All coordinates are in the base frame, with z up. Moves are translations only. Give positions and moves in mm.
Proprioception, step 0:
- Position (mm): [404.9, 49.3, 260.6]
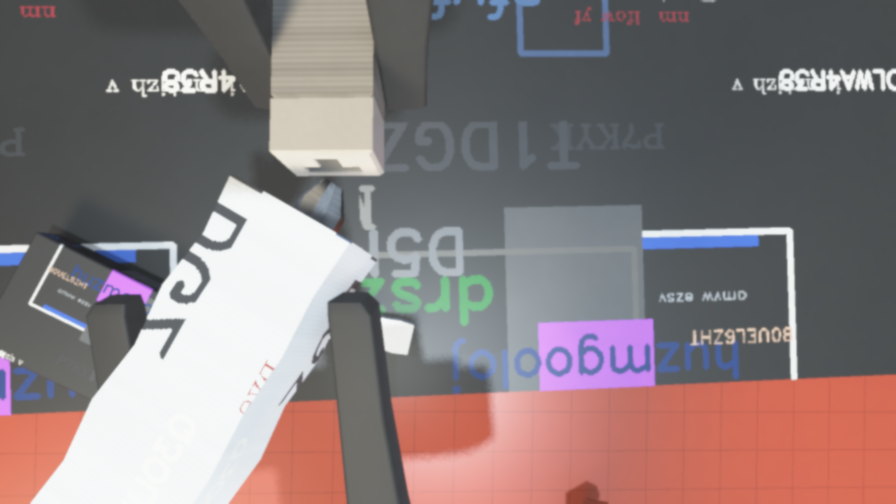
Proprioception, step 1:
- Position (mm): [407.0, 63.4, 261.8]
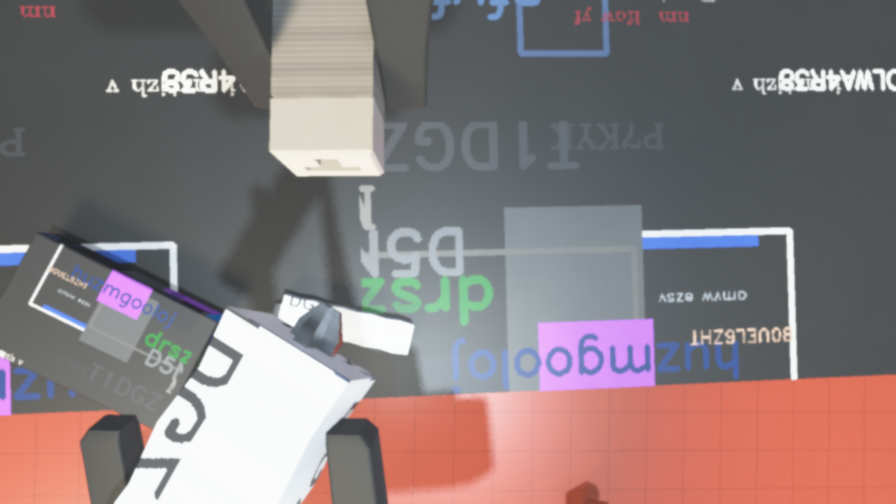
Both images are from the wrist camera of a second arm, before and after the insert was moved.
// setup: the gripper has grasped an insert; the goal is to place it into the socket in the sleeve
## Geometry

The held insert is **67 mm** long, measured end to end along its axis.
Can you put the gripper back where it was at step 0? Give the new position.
[404.9, 49.3, 260.6]
